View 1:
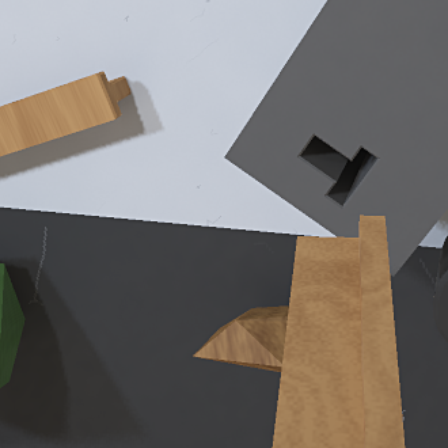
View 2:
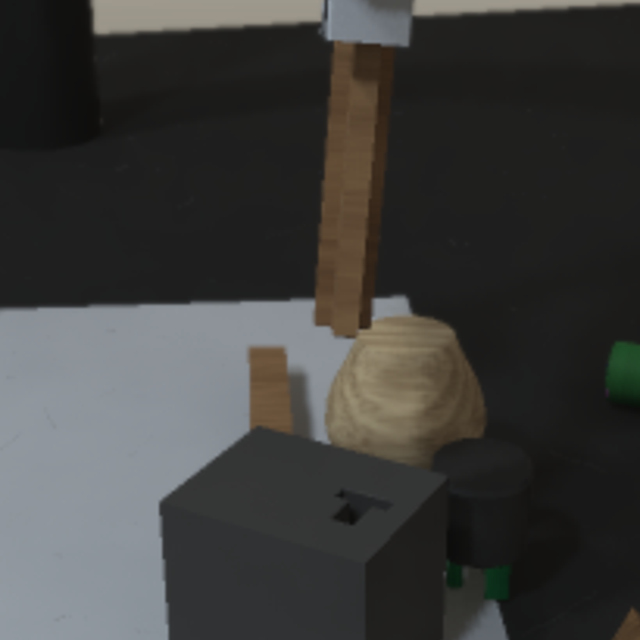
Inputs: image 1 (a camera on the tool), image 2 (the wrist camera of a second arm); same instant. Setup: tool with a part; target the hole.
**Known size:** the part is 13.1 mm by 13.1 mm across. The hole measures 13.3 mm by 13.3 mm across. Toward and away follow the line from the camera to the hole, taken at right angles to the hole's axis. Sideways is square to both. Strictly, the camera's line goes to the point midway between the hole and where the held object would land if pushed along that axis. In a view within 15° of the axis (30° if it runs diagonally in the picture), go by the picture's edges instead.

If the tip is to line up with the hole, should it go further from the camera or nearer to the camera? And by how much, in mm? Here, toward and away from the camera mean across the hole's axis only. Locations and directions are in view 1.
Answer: 6 mm further
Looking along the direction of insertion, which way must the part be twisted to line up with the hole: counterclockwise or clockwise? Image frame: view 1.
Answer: clockwise
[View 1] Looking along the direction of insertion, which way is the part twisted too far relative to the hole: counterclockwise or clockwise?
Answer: counterclockwise
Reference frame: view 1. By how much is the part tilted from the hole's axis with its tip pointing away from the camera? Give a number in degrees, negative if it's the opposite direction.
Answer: -1
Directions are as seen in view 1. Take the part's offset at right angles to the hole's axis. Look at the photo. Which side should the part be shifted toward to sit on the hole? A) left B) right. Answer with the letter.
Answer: A
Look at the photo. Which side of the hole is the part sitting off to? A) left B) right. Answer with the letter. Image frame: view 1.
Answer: B
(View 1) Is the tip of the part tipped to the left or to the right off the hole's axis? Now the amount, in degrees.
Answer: 11° left
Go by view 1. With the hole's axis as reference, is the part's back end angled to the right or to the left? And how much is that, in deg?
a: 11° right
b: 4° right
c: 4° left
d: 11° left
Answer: a
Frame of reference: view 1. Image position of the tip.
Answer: (340, 250)
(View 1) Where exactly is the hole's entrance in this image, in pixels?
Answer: (333, 164)
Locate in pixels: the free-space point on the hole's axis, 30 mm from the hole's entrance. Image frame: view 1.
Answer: (299, 226)
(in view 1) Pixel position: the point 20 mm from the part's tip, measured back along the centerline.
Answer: (338, 335)
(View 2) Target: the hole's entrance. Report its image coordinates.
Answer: (355, 507)
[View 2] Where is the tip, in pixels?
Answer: (343, 331)
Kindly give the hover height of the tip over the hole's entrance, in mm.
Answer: 41
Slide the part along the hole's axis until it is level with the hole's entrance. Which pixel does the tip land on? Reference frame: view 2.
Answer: (343, 487)
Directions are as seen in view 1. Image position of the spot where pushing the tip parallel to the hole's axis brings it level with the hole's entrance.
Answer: (378, 158)
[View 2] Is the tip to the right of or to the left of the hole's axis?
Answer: Left
